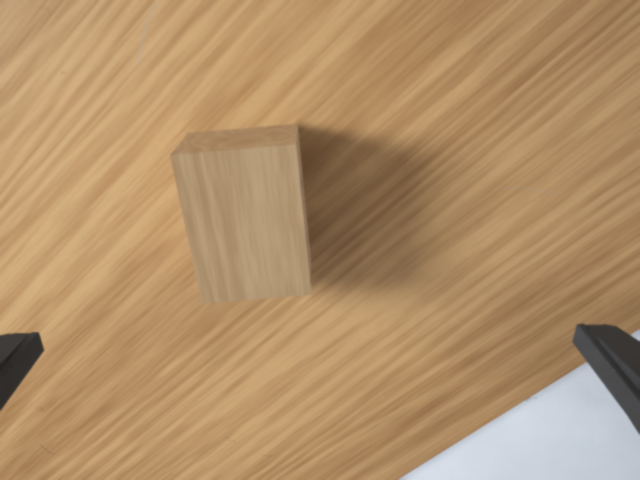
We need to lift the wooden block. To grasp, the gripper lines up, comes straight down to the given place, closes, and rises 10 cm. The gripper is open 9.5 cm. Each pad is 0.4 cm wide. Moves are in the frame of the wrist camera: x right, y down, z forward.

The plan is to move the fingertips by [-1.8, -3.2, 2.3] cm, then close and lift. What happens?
It's held firmly, and lifts cleanly.

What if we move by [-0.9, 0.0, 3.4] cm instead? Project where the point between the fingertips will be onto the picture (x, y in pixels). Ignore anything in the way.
[274, 310]

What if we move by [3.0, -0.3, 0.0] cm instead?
[476, 318]

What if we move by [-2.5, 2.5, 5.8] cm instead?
[229, 383]

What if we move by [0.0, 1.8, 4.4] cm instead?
[313, 373]

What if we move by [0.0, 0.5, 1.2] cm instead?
[311, 350]

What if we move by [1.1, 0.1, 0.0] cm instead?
[372, 339]

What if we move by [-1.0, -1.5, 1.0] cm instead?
[262, 253]
